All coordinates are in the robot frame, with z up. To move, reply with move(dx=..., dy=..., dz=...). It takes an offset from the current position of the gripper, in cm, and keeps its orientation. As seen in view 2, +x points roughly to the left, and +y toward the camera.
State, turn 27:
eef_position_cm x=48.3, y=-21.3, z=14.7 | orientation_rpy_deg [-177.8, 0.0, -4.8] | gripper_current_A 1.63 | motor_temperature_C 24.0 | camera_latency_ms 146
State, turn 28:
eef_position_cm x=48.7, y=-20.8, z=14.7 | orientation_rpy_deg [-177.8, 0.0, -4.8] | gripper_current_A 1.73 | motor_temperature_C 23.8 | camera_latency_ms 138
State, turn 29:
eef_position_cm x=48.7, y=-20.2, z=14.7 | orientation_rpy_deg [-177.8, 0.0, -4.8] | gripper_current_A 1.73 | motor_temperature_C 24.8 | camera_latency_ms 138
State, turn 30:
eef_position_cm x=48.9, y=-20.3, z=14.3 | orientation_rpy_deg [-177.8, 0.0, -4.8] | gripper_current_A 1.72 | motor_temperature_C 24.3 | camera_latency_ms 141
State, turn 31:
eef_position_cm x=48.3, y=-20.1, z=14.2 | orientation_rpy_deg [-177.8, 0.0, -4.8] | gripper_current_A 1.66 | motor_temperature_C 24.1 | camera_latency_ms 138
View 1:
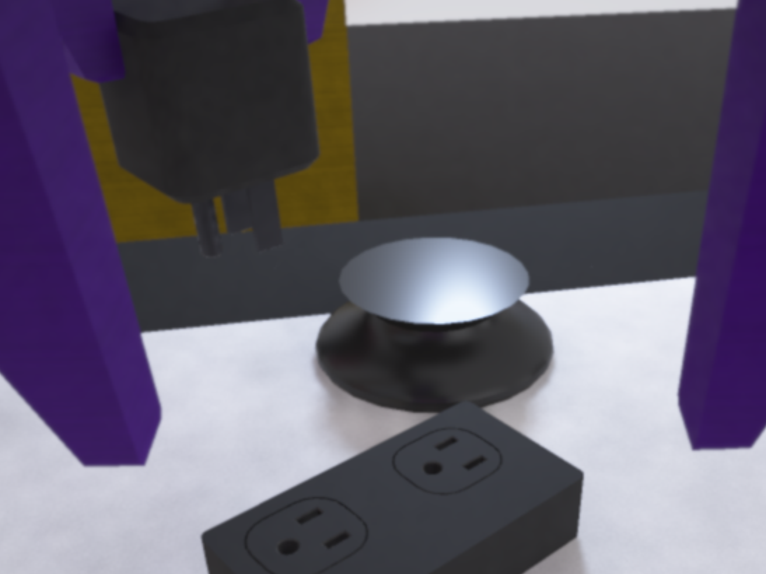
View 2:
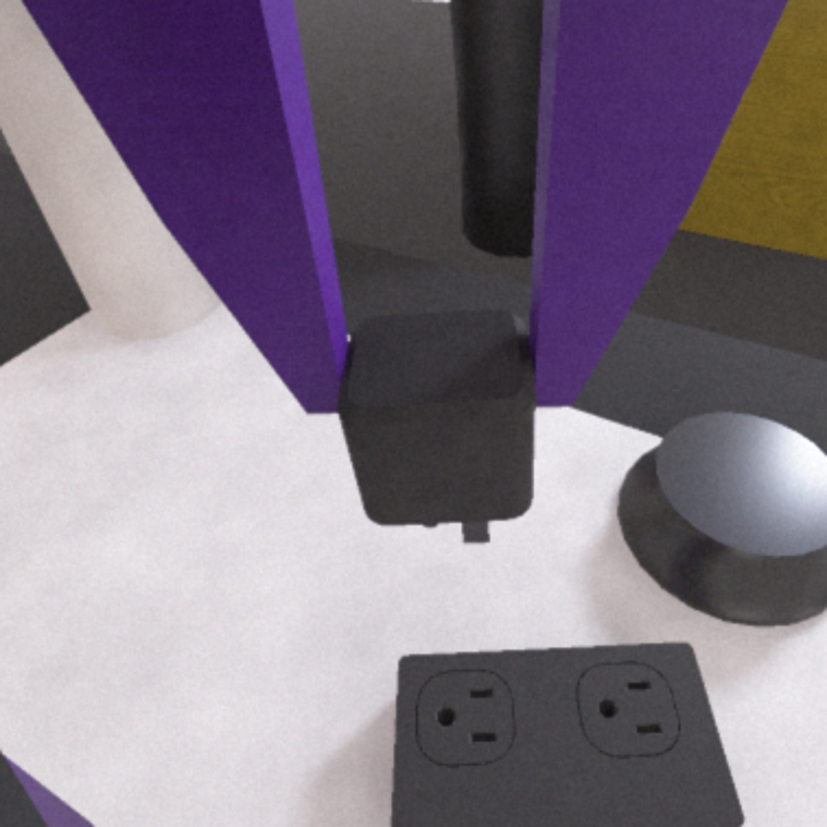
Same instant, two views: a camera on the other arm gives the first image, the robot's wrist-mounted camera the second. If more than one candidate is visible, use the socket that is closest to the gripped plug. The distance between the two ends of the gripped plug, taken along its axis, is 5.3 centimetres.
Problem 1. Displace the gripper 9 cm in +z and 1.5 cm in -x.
move(dx=-1.5, dy=0.0, dz=9.0)
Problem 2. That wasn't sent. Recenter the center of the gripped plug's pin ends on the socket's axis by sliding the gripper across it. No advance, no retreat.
move(dx=0.1, dy=1.6, dz=0.0)
